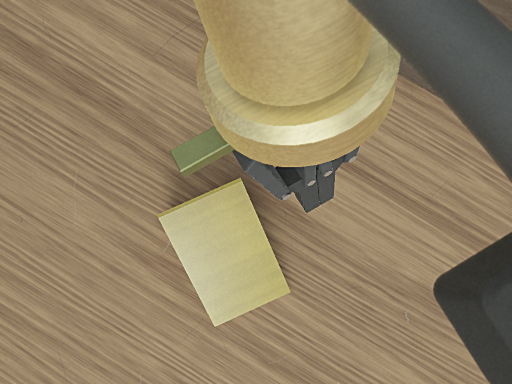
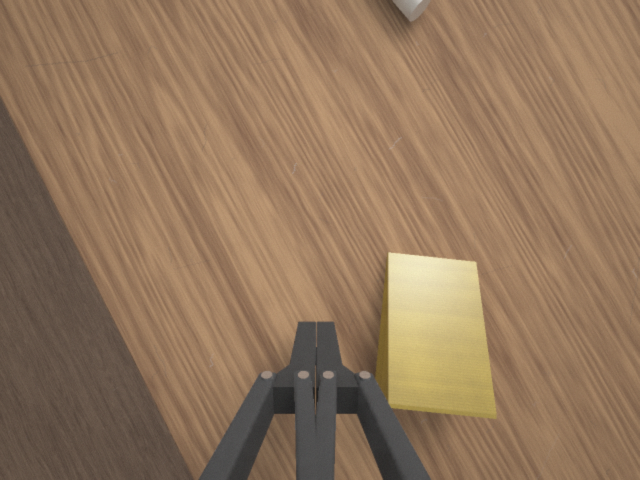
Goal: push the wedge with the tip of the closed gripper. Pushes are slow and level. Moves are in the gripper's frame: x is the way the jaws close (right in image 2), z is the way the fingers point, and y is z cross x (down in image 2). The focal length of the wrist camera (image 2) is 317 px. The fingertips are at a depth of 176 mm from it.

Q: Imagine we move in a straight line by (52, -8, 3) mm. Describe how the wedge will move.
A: It slides, and turns clockwise by about 10° (seen from above).

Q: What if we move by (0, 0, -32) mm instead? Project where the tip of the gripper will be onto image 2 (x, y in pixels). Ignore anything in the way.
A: (315, 372)

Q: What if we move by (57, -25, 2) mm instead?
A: (422, 291)

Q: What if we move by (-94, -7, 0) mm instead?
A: (144, 320)

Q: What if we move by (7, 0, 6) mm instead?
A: (328, 326)
